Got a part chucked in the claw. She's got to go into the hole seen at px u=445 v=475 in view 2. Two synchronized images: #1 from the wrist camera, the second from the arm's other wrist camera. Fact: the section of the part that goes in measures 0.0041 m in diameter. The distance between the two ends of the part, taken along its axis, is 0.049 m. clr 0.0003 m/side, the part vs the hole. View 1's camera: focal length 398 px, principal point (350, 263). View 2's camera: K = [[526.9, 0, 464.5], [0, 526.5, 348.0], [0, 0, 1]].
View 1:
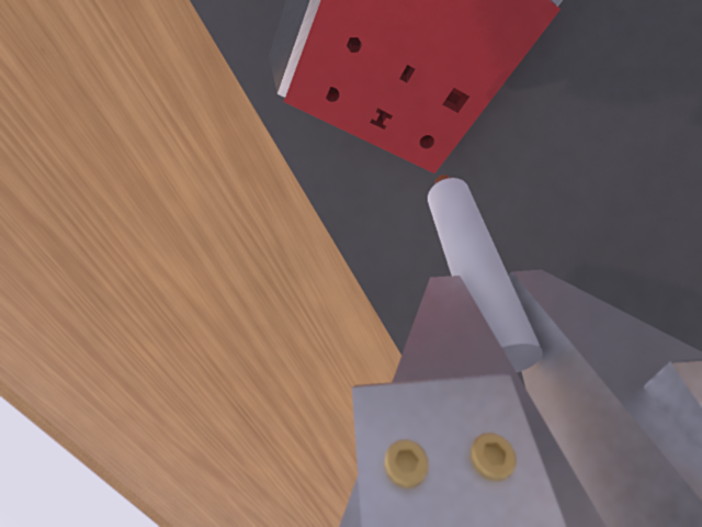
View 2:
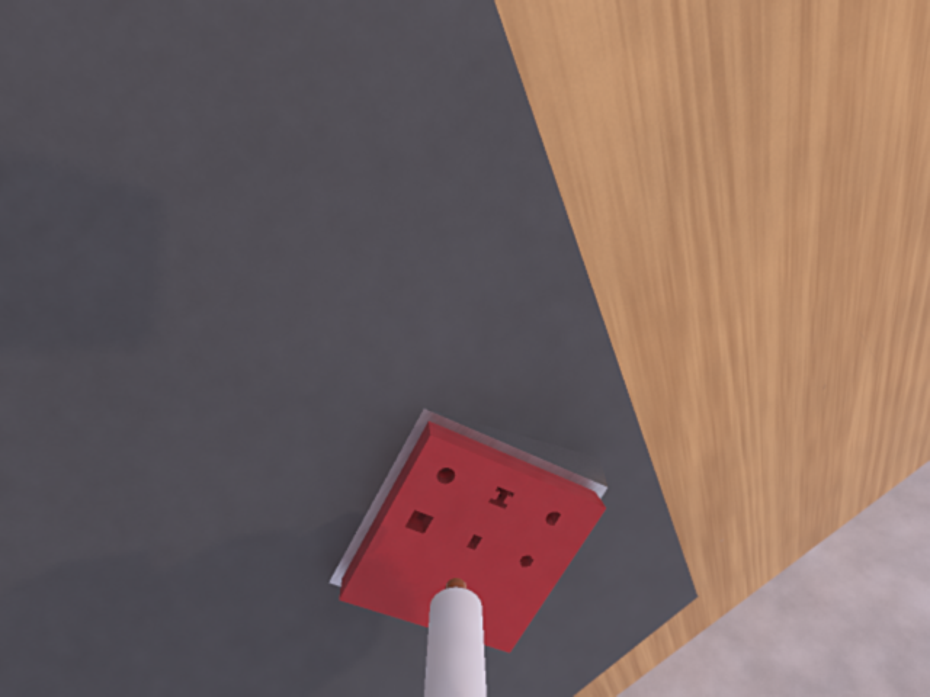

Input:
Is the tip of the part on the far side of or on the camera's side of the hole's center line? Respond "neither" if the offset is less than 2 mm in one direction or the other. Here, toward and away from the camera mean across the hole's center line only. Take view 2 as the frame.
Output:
Far side
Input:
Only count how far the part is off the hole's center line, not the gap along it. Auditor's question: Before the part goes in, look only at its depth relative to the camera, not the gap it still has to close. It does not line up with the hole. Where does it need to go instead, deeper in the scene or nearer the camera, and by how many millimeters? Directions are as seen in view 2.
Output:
Nearer the camera, 6 mm
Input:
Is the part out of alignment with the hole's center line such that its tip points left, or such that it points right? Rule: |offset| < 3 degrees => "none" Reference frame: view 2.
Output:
Right
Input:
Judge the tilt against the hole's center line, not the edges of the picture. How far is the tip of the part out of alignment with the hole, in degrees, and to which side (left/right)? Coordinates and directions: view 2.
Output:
7 degrees, right
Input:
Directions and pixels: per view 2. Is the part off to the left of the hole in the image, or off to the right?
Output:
It's off to the left.
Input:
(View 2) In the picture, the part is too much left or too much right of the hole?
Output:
Too much left
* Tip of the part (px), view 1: (442, 181)
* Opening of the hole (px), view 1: (426, 141)
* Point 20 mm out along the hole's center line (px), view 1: (432, 179)
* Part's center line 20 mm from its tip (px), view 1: (463, 236)
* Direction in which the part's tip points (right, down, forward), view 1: [-0.06, -0.72, 0.69]
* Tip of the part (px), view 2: (455, 585)
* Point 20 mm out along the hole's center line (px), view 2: (455, 526)
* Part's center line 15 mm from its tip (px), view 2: (455, 651)
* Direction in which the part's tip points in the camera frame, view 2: [-0.01, -0.31, 0.95]
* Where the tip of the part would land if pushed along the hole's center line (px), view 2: (442, 498)
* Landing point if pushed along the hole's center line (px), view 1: (432, 122)
